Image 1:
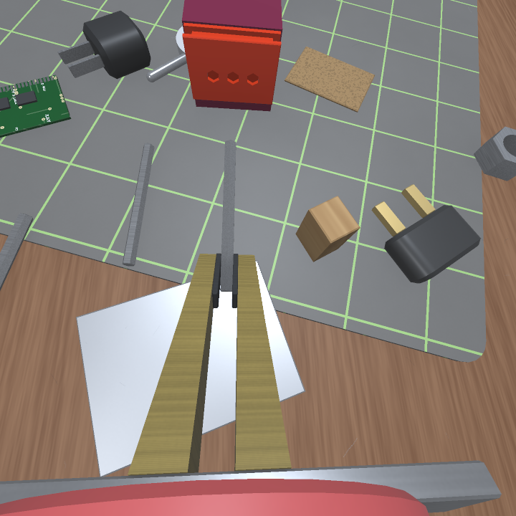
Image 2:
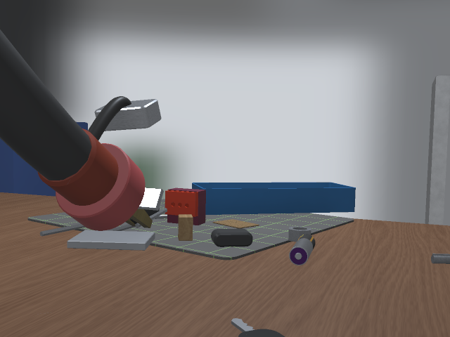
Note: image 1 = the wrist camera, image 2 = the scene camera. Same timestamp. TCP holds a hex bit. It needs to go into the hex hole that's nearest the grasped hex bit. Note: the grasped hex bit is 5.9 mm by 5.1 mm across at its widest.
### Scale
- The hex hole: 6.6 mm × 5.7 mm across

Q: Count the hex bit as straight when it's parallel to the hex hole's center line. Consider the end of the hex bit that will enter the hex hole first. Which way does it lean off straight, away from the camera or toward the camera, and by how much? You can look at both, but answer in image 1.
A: Toward the camera, 7.4°
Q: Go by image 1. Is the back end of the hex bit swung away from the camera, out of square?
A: Yes
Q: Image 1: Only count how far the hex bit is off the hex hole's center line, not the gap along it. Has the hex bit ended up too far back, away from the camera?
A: Yes
